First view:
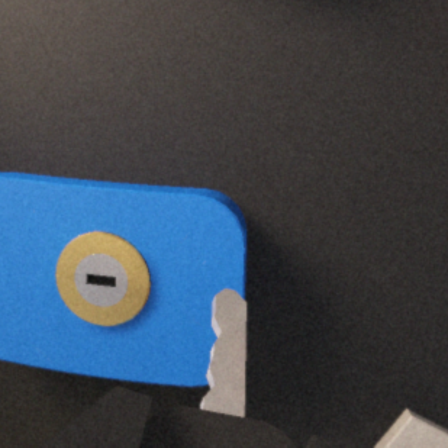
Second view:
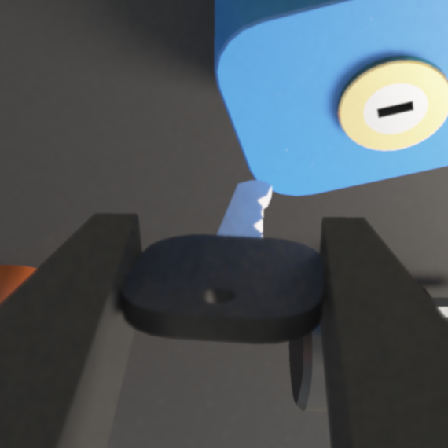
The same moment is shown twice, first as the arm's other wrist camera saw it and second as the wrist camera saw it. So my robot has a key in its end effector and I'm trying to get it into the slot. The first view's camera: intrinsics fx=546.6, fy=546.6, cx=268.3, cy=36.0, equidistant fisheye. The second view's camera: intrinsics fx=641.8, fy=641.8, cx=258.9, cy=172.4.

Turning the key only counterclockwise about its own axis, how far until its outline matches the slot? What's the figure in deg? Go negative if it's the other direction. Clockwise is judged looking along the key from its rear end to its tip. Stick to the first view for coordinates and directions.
+15
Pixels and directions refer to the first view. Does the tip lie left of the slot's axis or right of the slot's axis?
right
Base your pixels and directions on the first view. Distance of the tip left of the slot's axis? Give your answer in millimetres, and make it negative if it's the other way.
-30.3
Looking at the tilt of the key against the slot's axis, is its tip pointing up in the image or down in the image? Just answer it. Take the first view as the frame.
up
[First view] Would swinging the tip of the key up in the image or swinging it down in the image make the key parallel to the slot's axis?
down
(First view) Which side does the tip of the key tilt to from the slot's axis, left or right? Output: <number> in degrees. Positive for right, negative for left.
+1
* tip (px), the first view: x=228, y=293
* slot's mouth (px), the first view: x=100, y=280
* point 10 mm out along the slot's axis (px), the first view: x=89, y=289
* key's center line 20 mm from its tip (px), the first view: x=224, y=364
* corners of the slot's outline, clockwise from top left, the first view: x=86, y=273, x=116, y=276, x=116, y=287, x=85, y=283
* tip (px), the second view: x=257, y=185
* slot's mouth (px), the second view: x=395, y=109
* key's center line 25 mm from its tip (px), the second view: x=243, y=229
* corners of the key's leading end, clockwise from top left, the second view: x=252, y=180, x=262, y=180, x=262, y=191, x=251, y=190
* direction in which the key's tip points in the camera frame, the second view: [0.09, -0.26, 0.96]
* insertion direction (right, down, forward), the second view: [-0.04, -0.69, 0.72]
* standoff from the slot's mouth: 11.2 mm
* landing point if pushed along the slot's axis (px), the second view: x=255, y=148
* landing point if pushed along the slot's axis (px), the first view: x=230, y=282
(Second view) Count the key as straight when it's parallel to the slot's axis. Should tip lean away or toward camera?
toward
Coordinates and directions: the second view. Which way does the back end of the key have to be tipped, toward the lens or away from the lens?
Away from the lens
